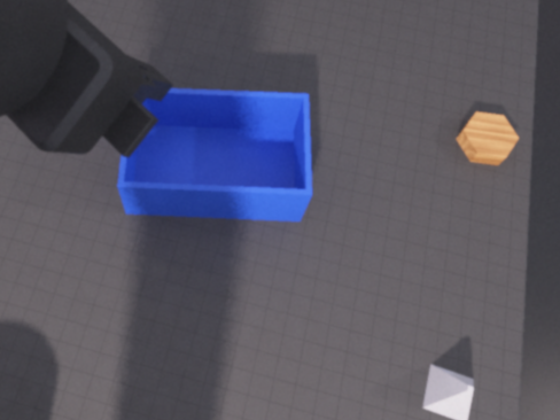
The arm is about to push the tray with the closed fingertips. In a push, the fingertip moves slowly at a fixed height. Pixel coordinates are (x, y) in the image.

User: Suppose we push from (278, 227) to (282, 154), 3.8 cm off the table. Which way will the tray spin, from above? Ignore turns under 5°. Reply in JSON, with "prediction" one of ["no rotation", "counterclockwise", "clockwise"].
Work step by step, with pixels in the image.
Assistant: In the image, it goes mostly up.
The center of mass is at (215, 158). Projected to the push's height, it's at (215, 149).
The push's line passes right of the center of mass.
Pushing up, right of the center of mass, turns it counterclockwise.
Answer: {"prediction": "counterclockwise"}
